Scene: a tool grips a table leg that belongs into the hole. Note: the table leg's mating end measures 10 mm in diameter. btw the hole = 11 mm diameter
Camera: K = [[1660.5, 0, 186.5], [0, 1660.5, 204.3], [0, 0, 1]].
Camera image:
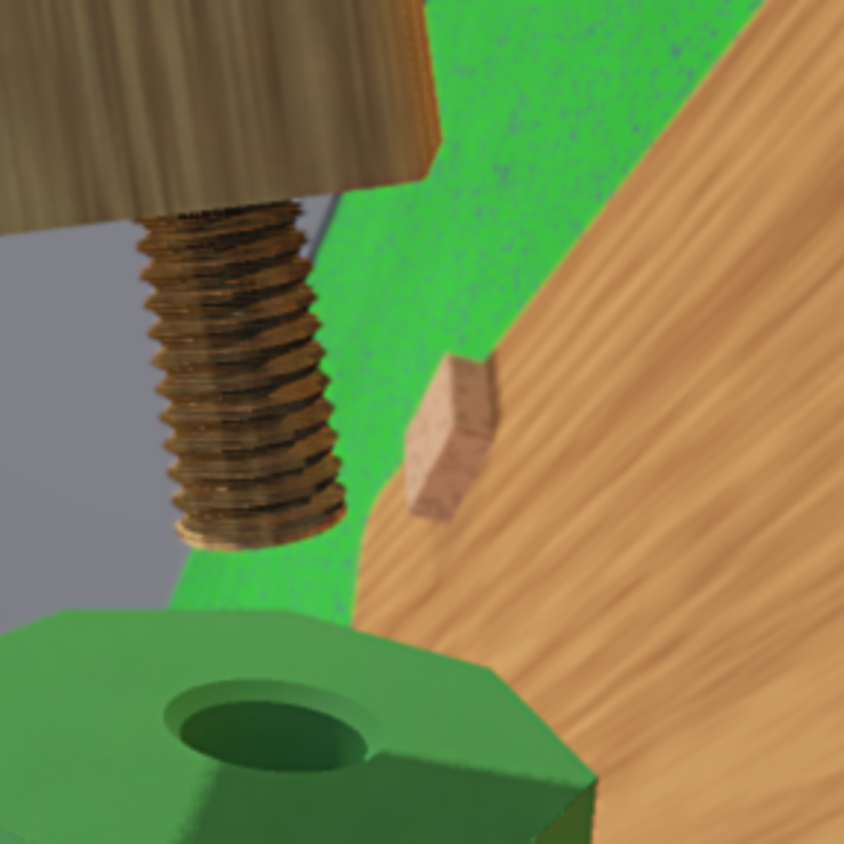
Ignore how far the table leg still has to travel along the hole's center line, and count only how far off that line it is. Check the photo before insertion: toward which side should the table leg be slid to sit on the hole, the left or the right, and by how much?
The right, 1.5 mm
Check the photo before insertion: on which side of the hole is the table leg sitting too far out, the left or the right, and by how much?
The left, 1.5 mm
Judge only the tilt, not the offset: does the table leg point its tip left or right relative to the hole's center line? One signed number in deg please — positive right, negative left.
12
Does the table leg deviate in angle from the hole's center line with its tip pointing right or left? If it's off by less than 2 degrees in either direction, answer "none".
right
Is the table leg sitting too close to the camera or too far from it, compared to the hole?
Too close
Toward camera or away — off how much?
2.5 mm toward the camera.
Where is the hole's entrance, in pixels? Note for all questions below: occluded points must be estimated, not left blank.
[274, 722]
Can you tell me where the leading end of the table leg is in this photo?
[263, 524]
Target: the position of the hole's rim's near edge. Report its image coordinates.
[272, 763]
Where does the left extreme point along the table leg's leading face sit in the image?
[178, 534]
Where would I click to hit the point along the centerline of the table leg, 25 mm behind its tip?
[198, 80]
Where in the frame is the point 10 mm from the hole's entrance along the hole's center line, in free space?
[287, 555]
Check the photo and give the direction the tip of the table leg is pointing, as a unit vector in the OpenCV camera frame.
[0.15, 0.98, 0.10]
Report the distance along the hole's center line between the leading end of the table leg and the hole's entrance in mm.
12.5 mm
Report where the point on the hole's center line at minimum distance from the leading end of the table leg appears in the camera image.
[290, 513]
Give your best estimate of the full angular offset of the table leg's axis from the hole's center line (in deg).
12 degrees
